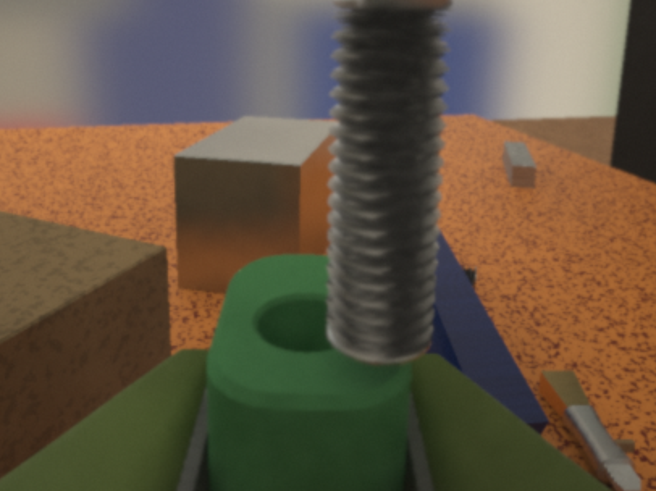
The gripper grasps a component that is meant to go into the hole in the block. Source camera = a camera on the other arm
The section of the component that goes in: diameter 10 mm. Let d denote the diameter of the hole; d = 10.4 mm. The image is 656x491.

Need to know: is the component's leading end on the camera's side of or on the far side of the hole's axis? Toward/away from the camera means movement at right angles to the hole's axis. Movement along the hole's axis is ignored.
camera's side

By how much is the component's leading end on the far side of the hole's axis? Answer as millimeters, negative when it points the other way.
-6.4

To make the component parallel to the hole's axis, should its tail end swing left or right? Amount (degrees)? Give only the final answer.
0.8° right

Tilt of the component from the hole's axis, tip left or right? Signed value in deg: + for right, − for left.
0.8
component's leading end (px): [379, 335]
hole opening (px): [307, 320]
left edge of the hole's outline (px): [257, 317]
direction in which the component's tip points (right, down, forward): [-0.01, 0.97, 0.24]
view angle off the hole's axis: 58.8°
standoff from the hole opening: 2.7 mm
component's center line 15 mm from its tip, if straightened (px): [387, 182]
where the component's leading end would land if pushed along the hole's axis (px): [377, 361]
